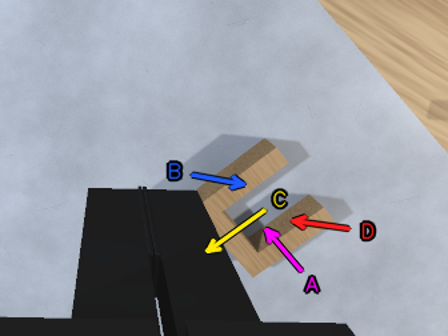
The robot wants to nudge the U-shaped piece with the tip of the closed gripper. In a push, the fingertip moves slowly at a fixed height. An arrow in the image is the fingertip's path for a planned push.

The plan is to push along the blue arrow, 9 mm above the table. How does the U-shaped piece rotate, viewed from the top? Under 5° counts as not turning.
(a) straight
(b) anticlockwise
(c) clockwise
c
